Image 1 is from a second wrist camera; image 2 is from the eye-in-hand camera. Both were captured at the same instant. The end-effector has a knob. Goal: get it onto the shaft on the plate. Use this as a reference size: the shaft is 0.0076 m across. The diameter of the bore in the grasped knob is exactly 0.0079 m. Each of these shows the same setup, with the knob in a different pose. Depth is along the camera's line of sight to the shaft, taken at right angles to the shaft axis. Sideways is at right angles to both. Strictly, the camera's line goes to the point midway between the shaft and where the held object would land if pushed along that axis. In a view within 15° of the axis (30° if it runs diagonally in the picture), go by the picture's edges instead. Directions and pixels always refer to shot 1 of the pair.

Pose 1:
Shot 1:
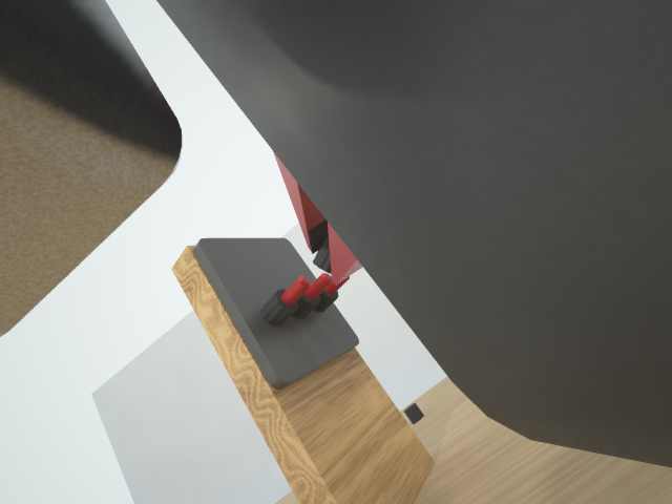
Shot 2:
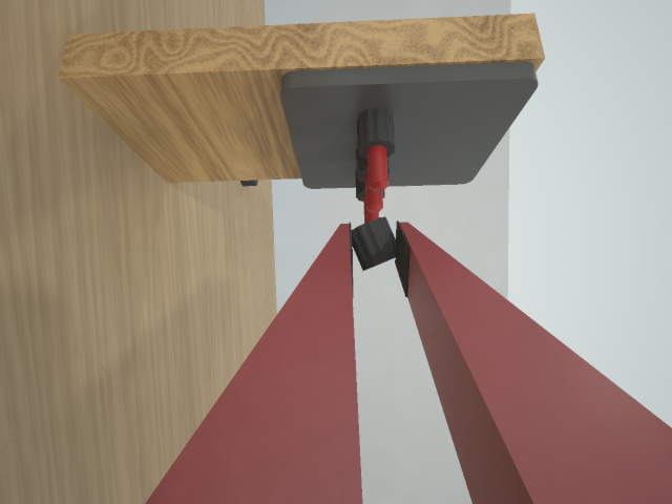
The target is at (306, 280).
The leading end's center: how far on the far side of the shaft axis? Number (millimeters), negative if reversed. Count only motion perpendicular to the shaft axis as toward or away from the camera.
-7.2
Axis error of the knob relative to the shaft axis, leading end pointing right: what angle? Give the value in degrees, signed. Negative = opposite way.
16
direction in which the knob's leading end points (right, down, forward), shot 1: [-0.46, 0.88, 0.11]

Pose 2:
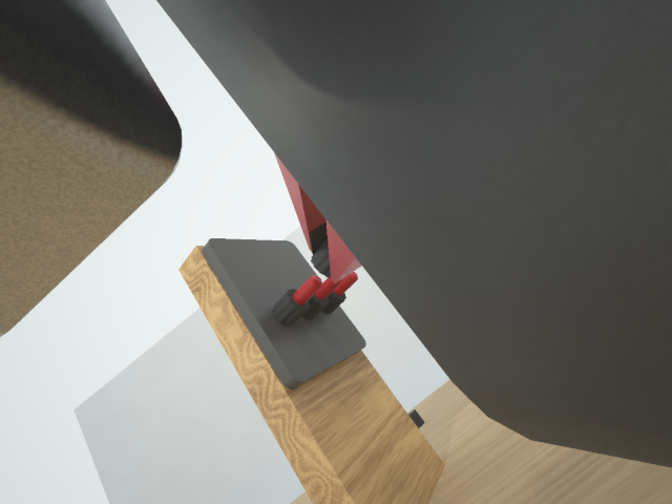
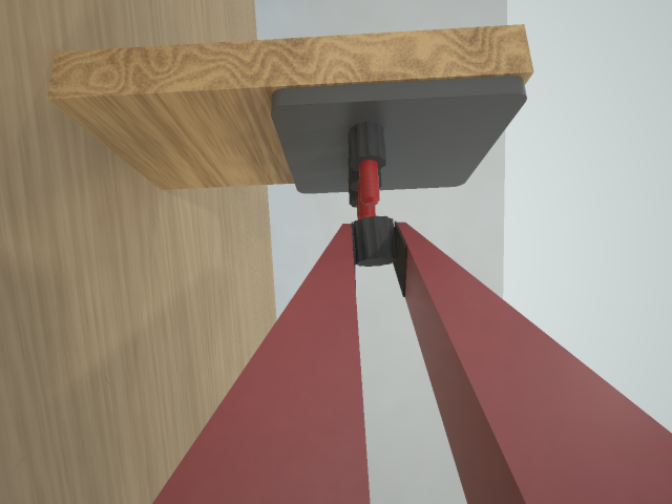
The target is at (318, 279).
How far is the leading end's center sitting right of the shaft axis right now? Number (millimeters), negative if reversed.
-2.6
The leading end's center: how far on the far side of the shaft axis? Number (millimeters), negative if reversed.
-8.5
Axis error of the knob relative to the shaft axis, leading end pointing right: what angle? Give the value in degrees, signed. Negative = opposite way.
2
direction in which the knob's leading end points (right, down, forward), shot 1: [-0.62, 0.70, 0.36]

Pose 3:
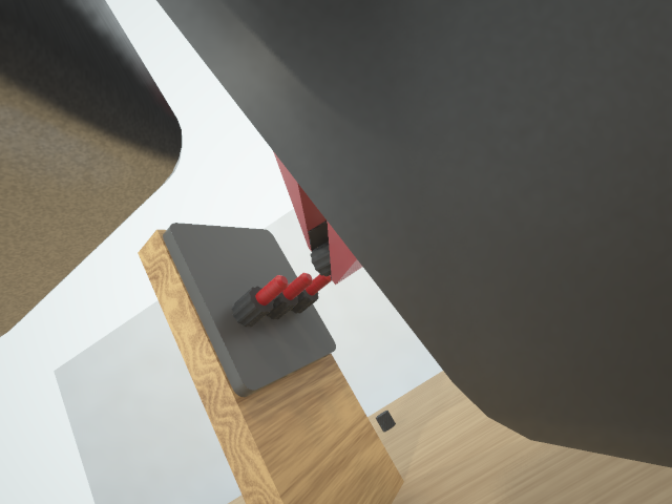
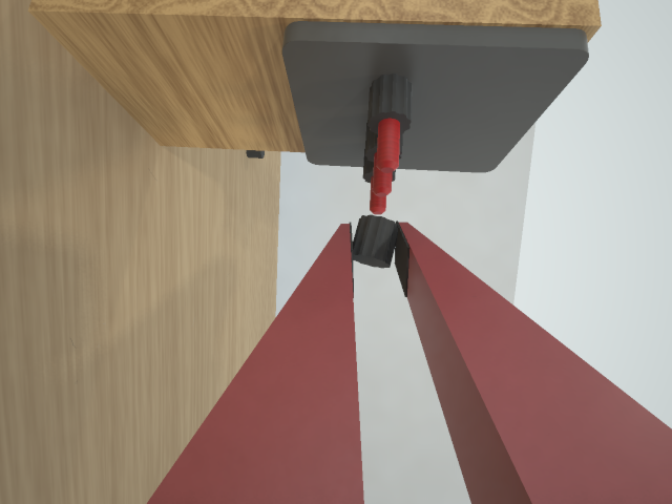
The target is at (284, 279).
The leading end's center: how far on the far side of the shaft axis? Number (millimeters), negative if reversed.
11.6
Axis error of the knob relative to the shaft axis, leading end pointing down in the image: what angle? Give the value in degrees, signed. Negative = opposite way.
-11
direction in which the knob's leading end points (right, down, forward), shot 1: [-0.79, 0.41, 0.45]

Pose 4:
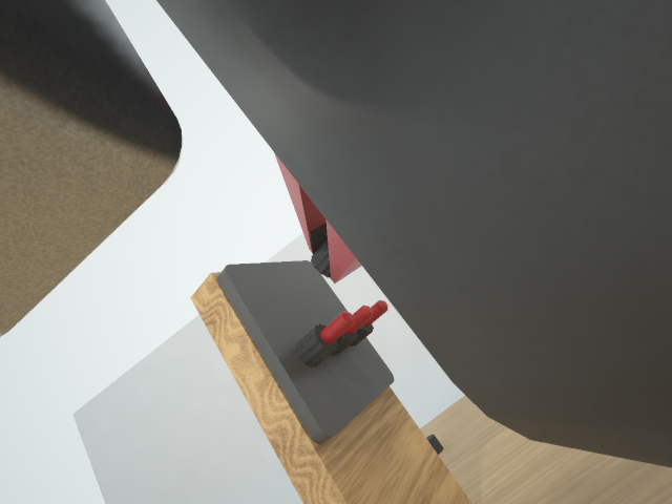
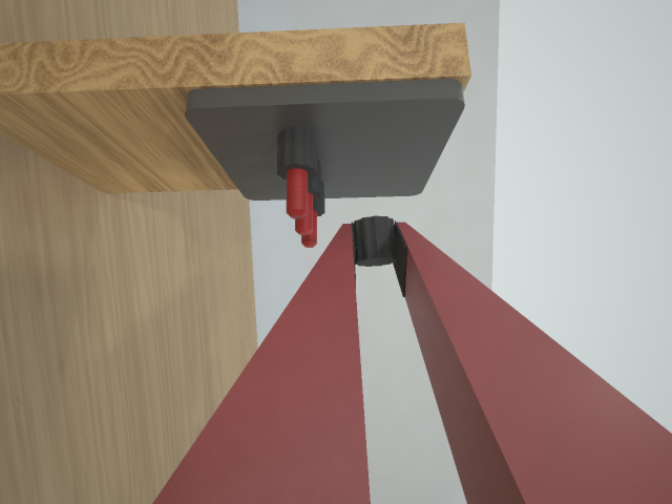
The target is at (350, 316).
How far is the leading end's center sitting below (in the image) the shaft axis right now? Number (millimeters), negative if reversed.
-26.0
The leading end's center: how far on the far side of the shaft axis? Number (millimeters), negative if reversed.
9.3
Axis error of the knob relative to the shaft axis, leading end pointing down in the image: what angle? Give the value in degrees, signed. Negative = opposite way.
3
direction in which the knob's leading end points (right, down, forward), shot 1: [-0.62, 0.69, 0.36]
